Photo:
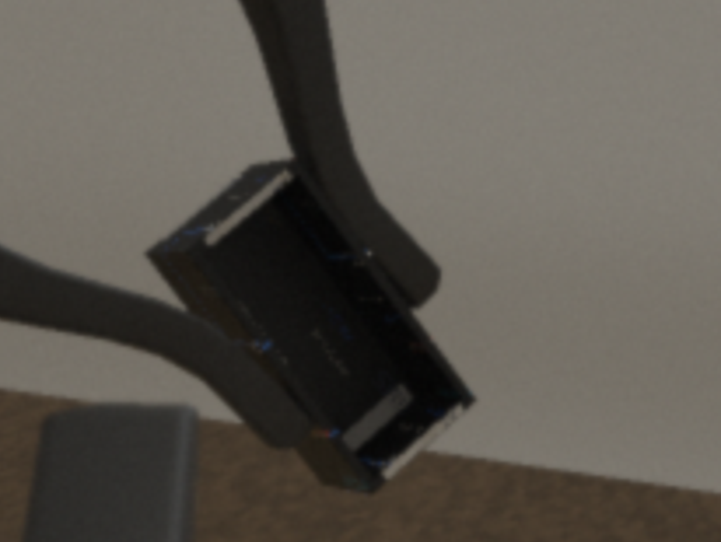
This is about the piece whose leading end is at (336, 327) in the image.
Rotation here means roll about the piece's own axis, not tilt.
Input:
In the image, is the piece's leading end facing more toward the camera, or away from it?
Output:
toward
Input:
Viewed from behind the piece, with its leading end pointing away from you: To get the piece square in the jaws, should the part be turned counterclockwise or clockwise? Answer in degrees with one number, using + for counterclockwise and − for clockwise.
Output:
-7
